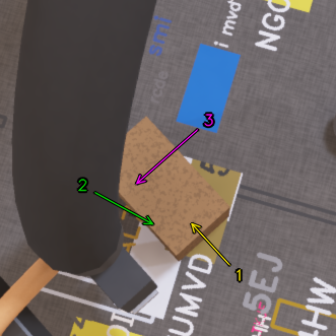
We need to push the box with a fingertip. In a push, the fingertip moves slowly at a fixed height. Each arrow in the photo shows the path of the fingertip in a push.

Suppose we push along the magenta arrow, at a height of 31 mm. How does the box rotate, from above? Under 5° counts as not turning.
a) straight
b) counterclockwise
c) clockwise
b
